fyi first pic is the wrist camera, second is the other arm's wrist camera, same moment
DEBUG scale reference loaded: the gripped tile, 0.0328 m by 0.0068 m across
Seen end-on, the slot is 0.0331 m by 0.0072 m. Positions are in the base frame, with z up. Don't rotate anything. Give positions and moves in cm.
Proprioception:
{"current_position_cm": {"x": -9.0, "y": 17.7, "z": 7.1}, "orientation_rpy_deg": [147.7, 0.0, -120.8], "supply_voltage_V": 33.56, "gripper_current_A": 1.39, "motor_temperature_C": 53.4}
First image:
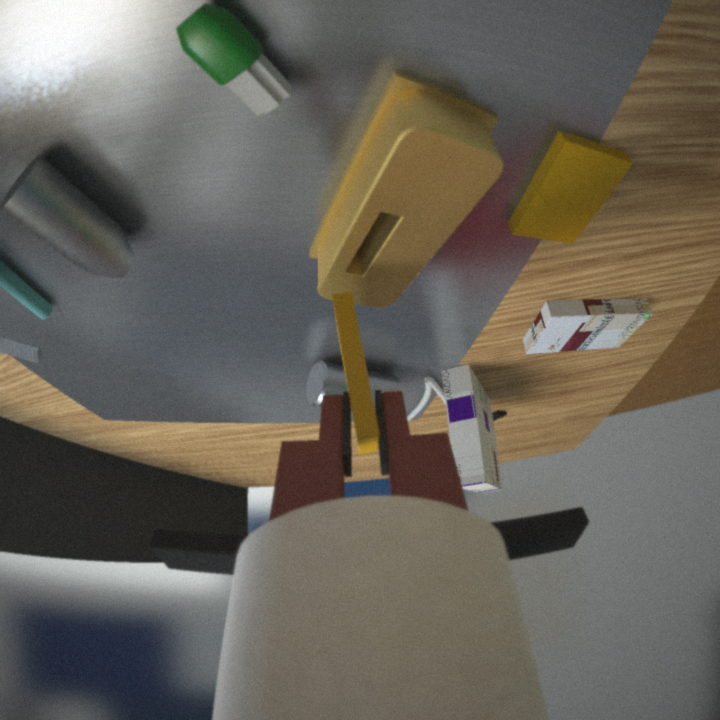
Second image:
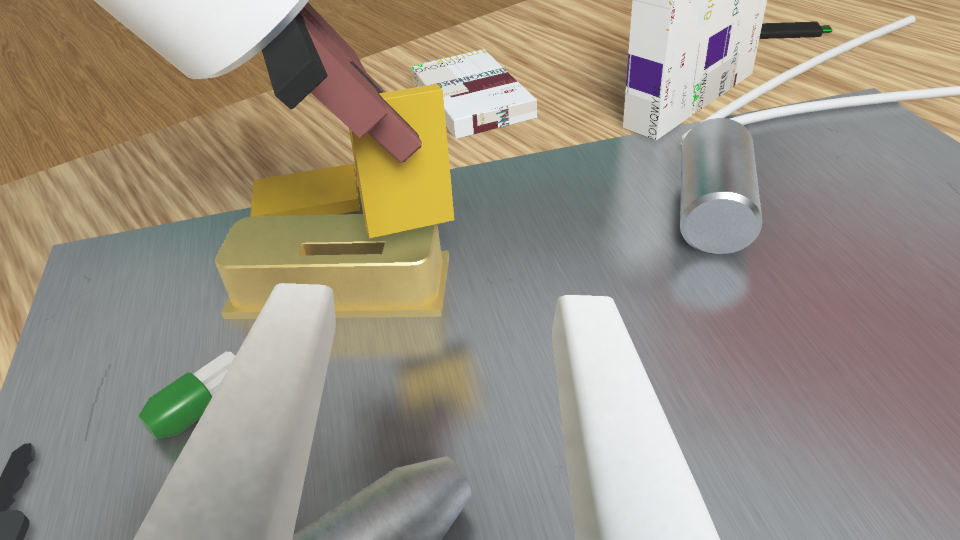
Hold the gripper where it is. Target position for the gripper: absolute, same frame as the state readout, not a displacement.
{"x": -9.0, "y": 17.7, "z": 7.1}
